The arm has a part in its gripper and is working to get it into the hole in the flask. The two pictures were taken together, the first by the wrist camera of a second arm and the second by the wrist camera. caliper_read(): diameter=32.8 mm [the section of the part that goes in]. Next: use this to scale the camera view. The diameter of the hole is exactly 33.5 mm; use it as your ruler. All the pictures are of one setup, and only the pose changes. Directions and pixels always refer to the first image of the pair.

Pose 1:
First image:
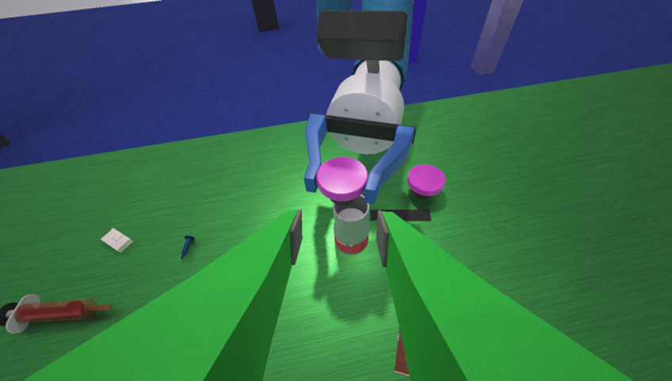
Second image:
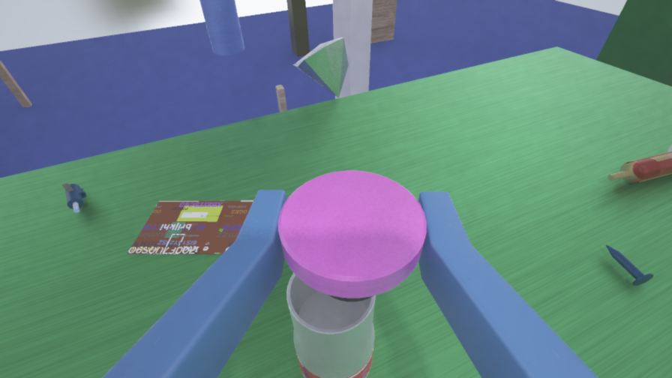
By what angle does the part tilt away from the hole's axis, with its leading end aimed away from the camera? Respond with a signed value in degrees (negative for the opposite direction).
0
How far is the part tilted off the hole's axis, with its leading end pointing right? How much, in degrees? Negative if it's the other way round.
0
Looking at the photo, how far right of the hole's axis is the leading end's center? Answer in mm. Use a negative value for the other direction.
-7.6
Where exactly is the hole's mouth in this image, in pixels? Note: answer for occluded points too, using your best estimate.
[351, 205]

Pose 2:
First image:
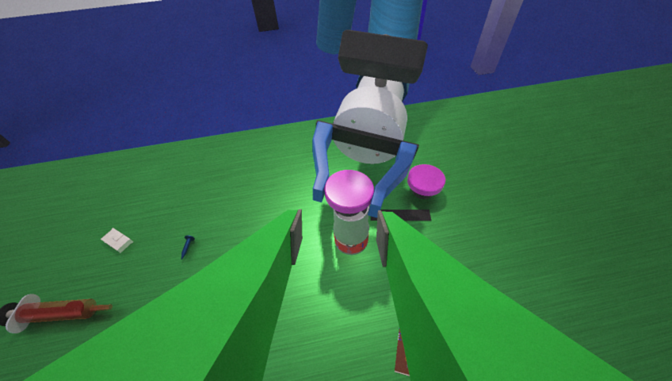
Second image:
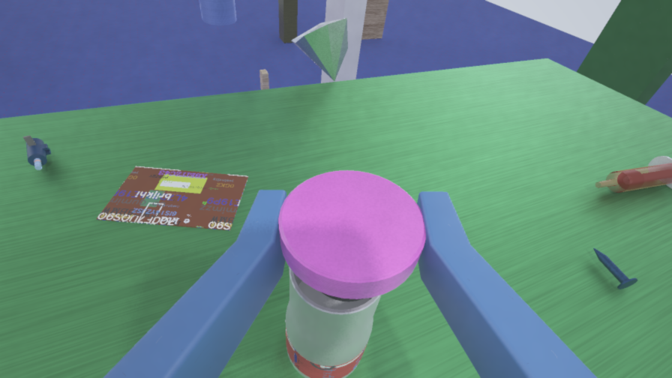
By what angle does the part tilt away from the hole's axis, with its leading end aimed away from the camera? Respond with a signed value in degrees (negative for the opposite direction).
+1
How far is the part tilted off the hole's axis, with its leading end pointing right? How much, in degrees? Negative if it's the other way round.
-2
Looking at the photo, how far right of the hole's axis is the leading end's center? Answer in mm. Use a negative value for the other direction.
-2.7
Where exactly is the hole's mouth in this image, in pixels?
[351, 205]
